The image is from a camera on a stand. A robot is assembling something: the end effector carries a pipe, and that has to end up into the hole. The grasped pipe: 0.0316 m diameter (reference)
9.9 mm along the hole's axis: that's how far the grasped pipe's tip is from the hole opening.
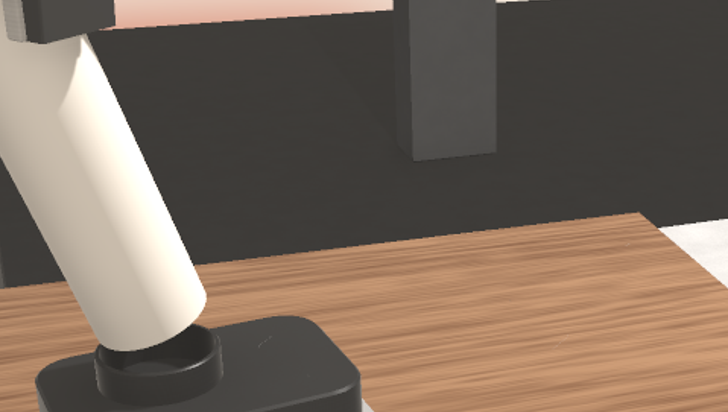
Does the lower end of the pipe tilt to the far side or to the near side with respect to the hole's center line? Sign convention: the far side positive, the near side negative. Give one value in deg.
7.9
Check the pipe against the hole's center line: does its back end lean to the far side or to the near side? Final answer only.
near side
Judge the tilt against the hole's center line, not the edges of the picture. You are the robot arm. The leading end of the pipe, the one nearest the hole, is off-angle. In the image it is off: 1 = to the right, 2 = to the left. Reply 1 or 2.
1
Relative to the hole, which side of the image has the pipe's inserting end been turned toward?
Right
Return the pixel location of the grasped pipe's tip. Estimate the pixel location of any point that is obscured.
(151, 314)
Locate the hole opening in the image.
(157, 346)
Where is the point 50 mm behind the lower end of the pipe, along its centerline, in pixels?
(76, 163)
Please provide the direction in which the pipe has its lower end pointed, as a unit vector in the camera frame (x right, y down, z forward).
[0.21, 0.79, 0.58]
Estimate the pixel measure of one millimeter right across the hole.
3.7
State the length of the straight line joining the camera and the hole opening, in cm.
41.0 cm
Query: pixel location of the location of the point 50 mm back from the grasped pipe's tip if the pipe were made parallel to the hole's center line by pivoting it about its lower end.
(132, 142)
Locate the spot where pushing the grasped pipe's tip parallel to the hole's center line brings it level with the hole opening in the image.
(155, 345)
